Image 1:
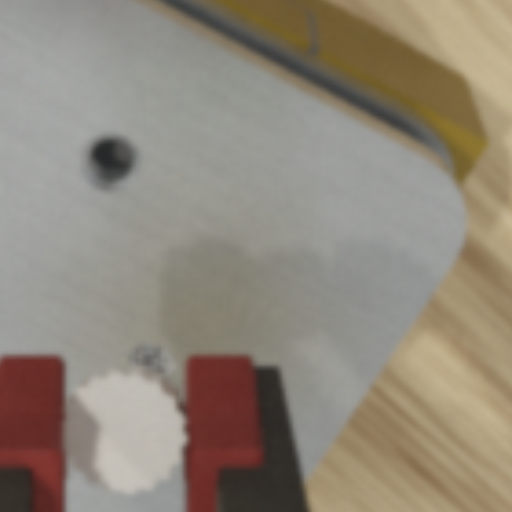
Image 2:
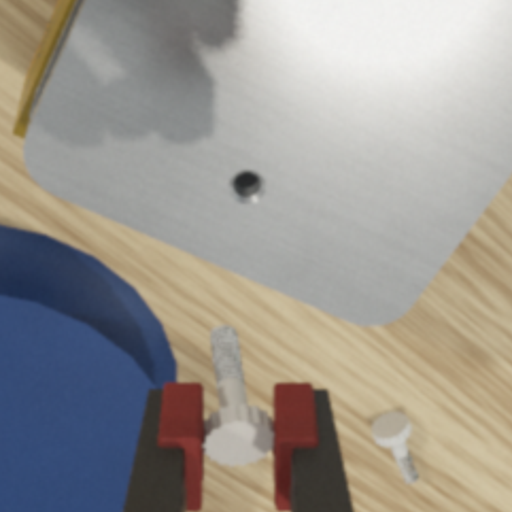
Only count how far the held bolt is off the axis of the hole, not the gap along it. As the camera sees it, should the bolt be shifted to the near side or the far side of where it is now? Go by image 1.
the near side
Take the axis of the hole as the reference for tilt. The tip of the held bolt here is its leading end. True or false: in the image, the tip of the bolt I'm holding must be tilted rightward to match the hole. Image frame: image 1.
False
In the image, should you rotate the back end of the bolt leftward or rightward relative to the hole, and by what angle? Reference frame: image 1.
Rightward, 5°
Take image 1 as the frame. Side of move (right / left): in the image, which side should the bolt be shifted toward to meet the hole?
Left
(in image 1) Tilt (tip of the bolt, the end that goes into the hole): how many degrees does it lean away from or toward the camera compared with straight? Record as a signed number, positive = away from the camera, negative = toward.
10°
